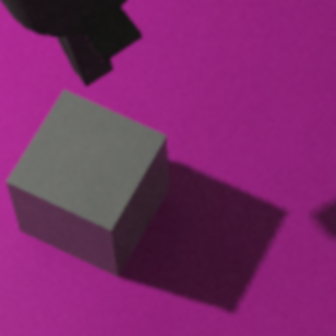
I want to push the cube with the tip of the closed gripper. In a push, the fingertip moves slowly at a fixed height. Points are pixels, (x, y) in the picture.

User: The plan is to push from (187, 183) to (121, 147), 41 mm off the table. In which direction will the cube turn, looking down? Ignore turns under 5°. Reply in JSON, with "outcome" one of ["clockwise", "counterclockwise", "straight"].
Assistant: {"outcome": "counterclockwise"}
